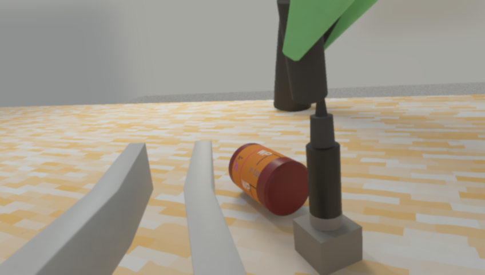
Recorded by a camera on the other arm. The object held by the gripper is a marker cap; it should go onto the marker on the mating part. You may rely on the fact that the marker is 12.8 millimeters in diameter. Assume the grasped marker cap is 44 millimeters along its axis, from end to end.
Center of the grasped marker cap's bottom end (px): (309, 95)
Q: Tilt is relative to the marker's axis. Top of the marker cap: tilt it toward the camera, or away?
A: Away
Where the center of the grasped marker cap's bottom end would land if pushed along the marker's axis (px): (310, 101)
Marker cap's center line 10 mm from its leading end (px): (307, 75)
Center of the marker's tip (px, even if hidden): (320, 95)
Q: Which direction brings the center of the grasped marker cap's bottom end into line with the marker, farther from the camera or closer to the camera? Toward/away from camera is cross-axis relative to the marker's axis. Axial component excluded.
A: Farther
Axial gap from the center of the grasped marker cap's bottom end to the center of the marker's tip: 0.29 cm
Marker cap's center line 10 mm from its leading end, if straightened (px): (308, 73)
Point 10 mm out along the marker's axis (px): (319, 75)
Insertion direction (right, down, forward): [0.11, 0.96, 0.27]
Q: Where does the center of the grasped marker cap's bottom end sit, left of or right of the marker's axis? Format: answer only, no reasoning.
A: Left
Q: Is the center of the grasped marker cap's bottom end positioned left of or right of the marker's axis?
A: Left
